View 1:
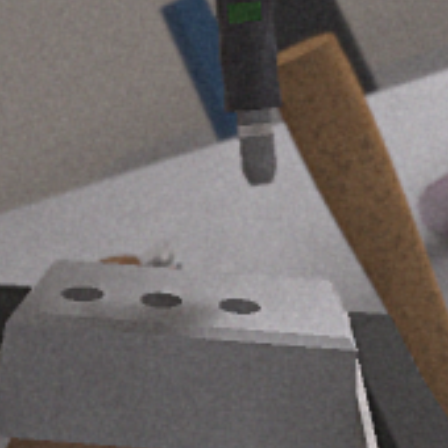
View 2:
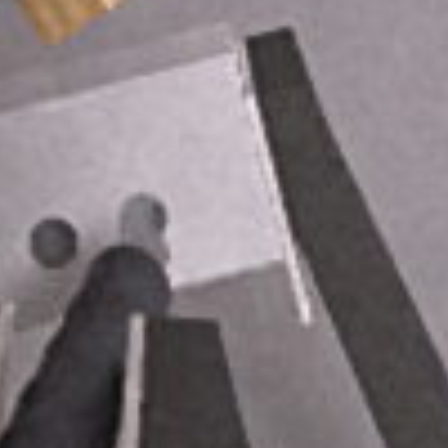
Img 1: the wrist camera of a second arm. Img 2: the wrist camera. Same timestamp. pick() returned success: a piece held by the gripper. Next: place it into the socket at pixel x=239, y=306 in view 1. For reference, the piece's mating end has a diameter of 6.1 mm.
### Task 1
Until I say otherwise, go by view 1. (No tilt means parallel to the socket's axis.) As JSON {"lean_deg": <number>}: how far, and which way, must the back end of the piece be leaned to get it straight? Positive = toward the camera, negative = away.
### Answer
{"lean_deg": 4}
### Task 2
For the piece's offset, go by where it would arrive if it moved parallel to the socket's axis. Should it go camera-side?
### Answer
Yes.
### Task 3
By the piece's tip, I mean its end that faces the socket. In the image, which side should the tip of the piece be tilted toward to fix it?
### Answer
Left
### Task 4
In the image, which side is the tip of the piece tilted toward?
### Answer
Right
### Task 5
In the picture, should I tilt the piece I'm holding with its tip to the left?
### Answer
Yes
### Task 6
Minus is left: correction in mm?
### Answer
-2 mm
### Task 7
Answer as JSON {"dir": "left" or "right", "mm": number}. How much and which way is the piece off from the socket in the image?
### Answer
{"dir": "right", "mm": 2}
